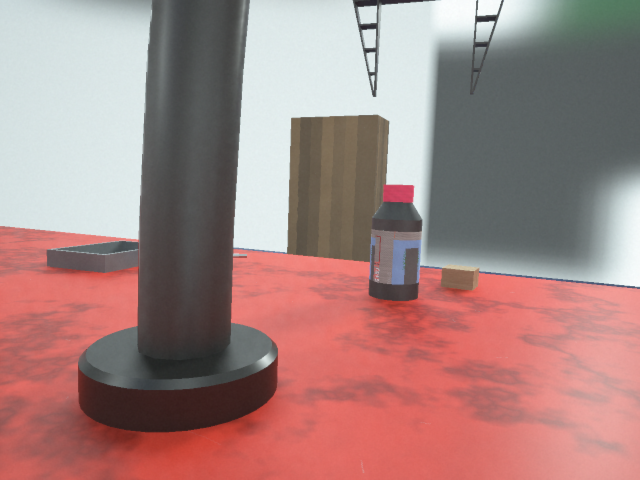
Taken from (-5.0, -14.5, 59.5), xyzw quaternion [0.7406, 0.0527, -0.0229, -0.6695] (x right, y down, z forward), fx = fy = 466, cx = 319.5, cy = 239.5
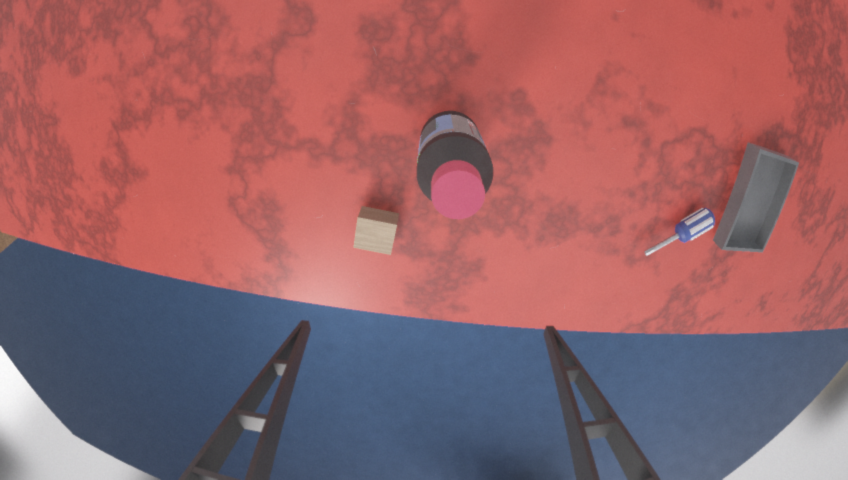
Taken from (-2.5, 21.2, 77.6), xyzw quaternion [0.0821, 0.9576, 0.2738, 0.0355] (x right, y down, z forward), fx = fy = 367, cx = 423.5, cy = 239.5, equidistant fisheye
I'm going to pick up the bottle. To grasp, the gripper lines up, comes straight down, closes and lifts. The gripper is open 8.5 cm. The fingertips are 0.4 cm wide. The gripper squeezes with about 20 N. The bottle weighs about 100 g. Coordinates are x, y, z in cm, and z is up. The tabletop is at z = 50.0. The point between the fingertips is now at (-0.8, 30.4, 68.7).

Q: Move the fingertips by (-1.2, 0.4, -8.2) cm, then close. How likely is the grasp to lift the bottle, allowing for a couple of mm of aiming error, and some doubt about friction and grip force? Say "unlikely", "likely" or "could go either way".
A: unlikely
